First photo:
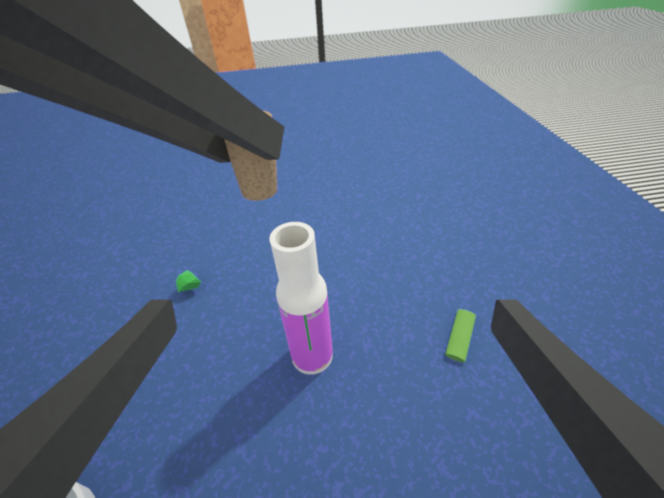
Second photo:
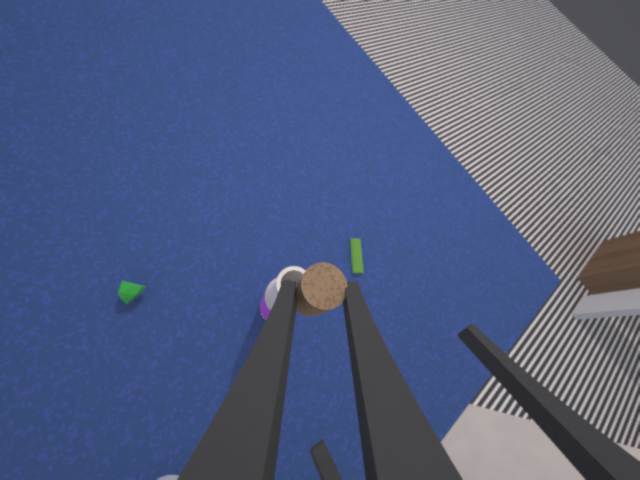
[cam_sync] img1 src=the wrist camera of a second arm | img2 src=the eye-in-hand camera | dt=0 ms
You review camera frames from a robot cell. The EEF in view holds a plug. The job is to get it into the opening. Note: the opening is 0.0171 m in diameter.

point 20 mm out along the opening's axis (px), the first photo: (286, 203)
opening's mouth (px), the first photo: (292, 236)
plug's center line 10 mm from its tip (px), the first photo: (255, 168)
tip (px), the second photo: (307, 301)
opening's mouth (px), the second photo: (294, 283)
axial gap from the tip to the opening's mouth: 37.0 mm
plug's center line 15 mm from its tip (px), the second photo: (315, 293)
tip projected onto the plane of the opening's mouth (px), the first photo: (274, 256)
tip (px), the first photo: (259, 191)

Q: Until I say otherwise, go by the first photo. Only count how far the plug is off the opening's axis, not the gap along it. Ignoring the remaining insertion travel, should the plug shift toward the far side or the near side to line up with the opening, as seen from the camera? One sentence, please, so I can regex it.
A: It should shift toward the far side.

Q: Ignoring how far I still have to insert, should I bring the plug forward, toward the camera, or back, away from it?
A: I should bring it back.
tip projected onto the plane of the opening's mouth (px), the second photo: (294, 310)

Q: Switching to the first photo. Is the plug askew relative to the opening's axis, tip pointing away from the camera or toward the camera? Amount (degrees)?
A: 3° toward
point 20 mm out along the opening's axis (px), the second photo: (300, 276)

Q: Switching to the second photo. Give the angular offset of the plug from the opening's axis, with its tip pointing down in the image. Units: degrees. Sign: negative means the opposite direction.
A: 3
